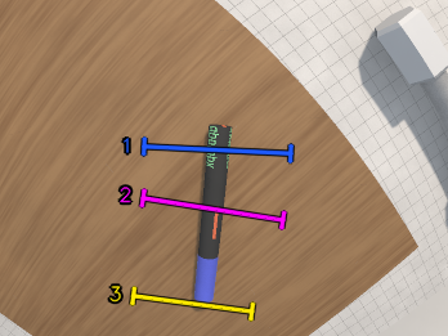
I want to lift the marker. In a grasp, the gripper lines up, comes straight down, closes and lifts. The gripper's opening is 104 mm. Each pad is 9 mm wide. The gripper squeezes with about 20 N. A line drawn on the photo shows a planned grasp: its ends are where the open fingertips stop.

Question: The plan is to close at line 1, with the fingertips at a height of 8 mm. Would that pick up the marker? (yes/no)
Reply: yes
